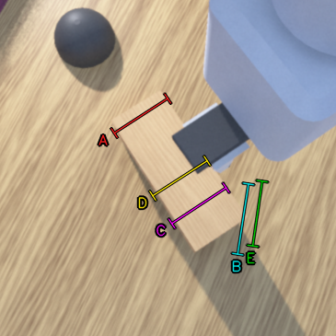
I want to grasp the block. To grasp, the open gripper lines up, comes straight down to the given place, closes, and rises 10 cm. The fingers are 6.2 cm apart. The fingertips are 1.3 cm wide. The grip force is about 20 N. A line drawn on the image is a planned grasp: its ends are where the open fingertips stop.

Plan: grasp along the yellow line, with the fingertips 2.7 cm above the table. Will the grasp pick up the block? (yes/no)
yes
